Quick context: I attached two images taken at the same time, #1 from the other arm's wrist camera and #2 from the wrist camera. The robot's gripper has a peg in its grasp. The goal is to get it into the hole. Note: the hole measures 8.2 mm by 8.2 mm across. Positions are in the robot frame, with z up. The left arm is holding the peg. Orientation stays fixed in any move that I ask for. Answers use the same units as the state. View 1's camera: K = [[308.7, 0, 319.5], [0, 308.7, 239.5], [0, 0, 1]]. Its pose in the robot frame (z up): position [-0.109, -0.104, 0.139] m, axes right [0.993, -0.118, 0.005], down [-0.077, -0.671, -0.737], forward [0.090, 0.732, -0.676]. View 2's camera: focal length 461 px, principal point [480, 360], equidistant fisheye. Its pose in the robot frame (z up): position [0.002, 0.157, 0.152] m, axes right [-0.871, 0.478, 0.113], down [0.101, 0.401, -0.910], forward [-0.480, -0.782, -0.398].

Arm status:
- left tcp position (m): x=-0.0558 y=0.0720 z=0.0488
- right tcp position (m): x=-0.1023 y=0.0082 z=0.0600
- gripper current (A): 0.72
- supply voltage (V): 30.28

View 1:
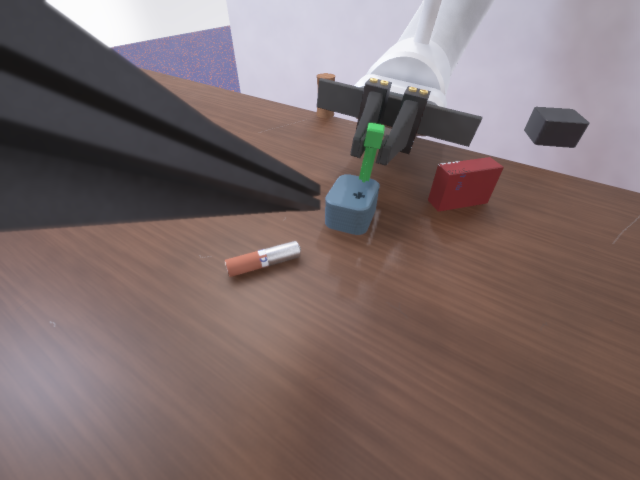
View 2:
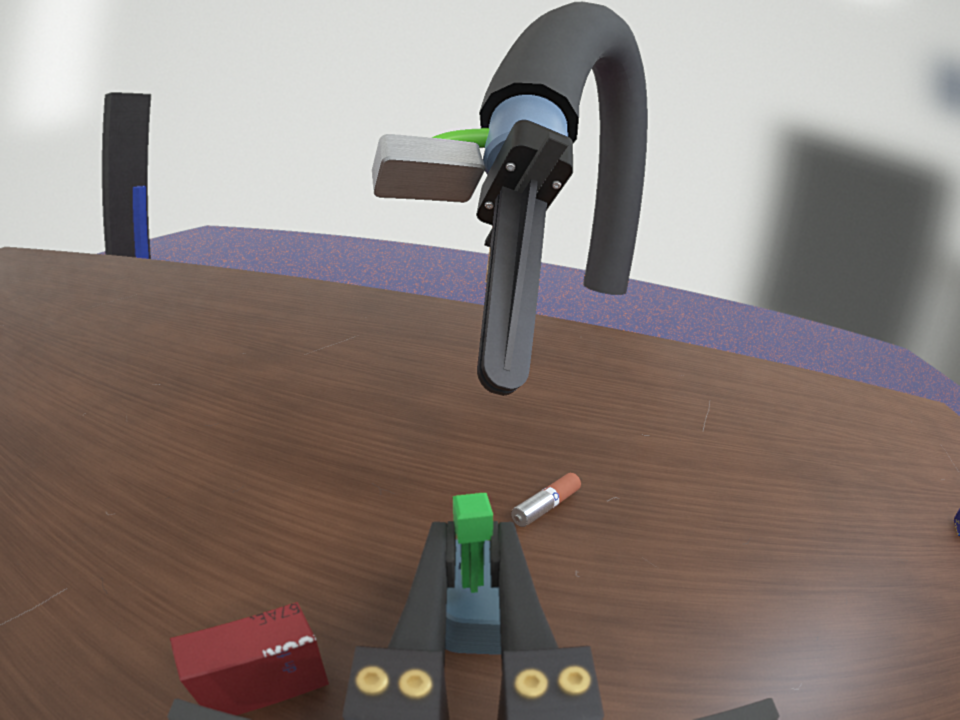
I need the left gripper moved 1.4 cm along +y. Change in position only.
x=0.0000 y=0.0140 z=0.0000
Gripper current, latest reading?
0.72 A
